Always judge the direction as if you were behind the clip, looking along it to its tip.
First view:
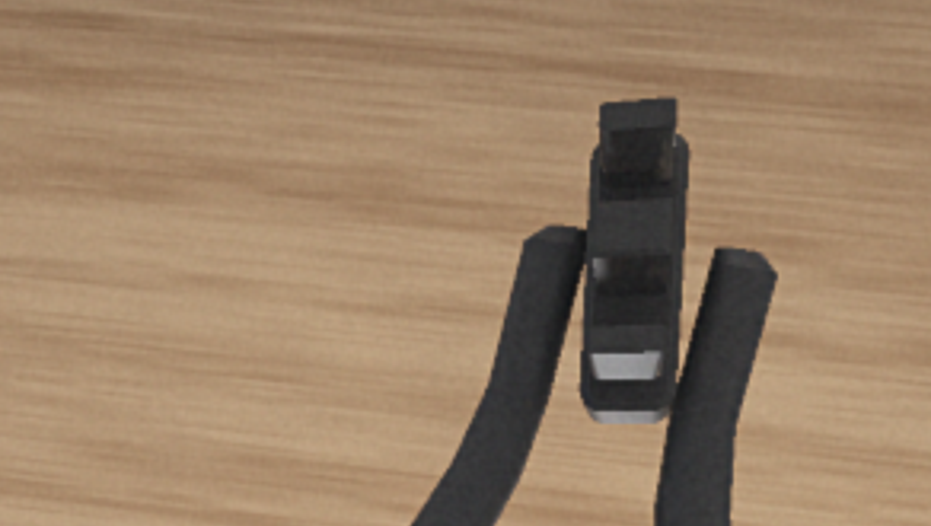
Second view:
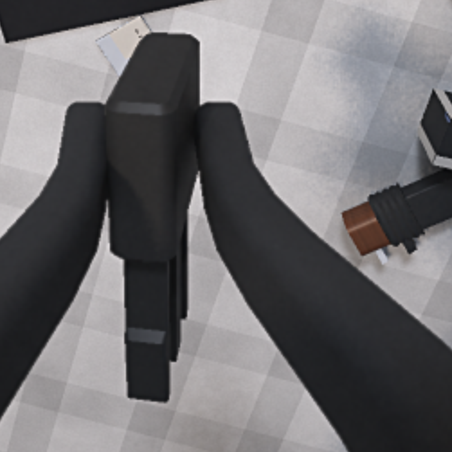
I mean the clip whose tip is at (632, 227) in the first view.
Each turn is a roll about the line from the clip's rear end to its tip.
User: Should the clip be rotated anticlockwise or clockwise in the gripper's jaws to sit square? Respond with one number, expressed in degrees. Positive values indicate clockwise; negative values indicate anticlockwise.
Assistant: -11
